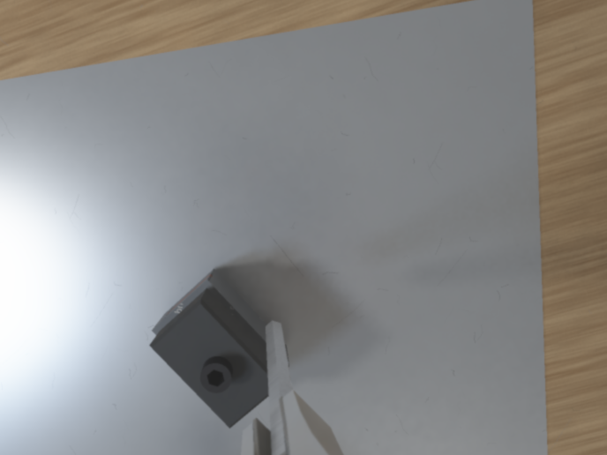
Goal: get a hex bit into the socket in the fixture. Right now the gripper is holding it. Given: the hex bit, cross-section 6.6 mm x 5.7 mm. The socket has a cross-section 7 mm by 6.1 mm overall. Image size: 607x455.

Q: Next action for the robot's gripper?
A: Shift the hex bit 19.1 mm to the left and 23.0 mm further from the camera. Then guide it straight in.
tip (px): (274, 328)
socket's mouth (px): (215, 378)
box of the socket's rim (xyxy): [207, 369, 224, 386]
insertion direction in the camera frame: [0.07, -0.17, 0.98]
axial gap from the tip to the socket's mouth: 3.0 mm
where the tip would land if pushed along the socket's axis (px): (273, 326)
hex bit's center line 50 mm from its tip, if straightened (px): (277, 388)
